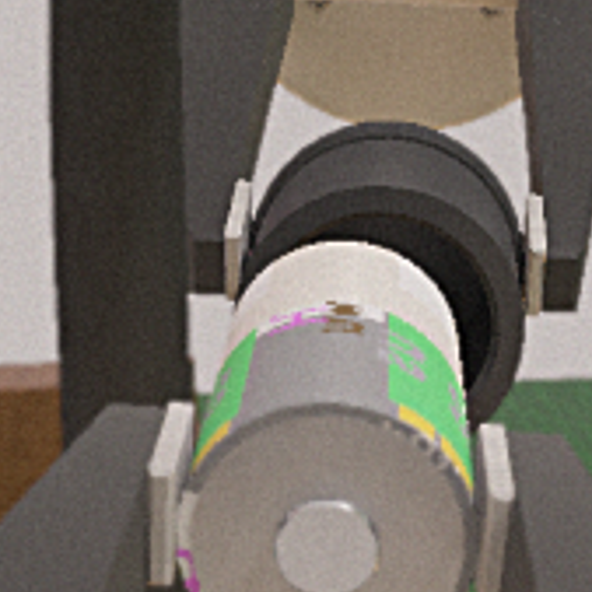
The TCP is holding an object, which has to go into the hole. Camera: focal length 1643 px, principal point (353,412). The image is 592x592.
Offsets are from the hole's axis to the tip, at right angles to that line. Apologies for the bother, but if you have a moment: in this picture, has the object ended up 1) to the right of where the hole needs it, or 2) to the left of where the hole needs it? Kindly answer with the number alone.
2
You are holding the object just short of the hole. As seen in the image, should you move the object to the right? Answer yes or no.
Yes
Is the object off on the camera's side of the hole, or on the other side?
the camera's side
